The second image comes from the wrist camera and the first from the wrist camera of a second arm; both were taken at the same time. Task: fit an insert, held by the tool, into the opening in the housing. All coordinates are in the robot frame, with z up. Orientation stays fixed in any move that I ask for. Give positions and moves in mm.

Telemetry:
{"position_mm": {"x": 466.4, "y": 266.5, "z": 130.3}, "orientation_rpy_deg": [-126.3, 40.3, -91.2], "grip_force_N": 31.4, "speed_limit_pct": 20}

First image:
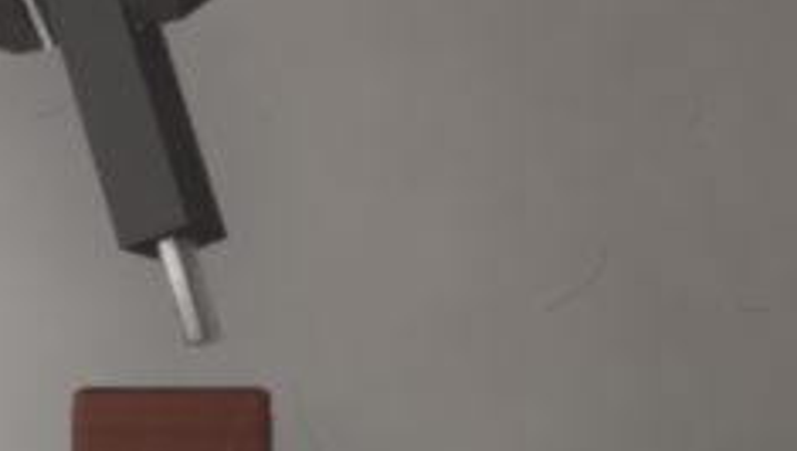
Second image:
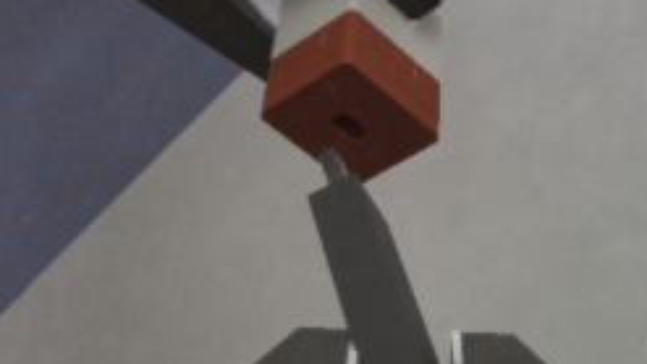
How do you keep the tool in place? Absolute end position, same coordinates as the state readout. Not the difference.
{"x": 466.4, "y": 266.5, "z": 130.3}
